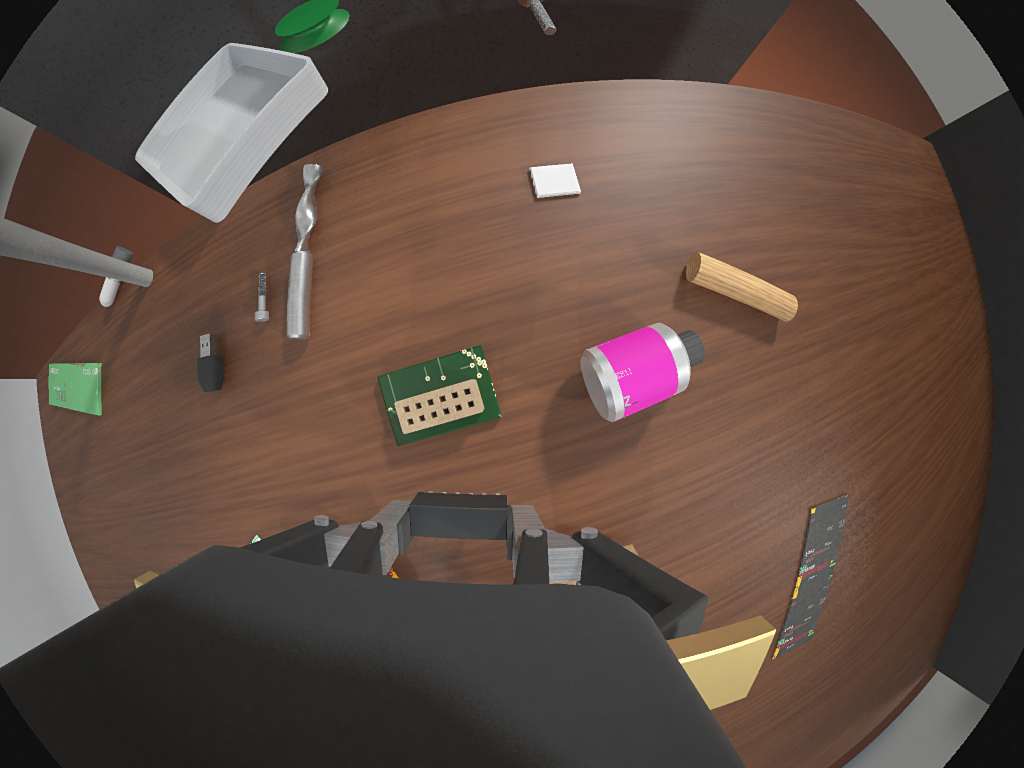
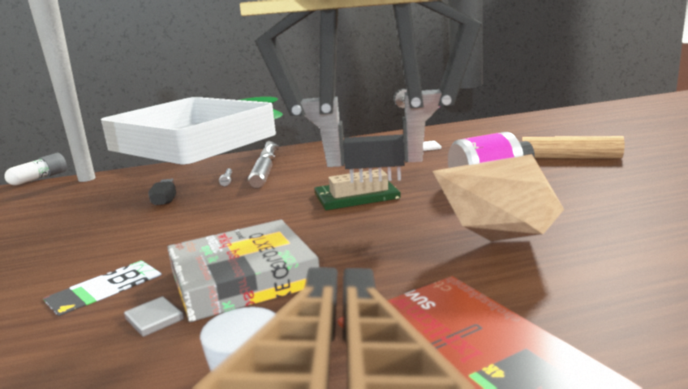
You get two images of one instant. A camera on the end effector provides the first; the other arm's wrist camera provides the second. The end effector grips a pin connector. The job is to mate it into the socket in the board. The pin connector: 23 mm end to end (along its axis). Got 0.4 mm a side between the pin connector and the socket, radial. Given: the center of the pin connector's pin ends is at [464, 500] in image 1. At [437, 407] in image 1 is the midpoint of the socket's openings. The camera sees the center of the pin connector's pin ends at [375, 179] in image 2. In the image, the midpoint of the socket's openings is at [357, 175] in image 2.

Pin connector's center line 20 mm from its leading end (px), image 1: [458, 520]
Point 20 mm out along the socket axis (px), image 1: [427, 411]
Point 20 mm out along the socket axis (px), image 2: [355, 144]
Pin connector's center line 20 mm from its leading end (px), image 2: [373, 143]
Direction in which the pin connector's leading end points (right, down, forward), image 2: [0.07, 0.94, 0.34]
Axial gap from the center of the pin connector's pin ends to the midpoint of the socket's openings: 9 mm
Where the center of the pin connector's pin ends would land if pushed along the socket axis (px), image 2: [376, 194]
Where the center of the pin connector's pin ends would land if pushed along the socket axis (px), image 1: [466, 493]
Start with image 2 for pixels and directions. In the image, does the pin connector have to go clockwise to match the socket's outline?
No.
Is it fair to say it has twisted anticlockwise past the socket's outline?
No
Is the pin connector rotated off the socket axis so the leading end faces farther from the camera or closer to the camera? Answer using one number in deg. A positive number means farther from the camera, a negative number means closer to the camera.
0
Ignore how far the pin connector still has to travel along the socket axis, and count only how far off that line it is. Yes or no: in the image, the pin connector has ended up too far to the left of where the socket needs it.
No
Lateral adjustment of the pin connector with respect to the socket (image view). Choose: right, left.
Left
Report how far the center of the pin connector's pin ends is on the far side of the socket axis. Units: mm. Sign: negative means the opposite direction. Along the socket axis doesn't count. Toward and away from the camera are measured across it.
-35
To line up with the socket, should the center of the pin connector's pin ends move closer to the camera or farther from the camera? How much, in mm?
Farther, 35 mm
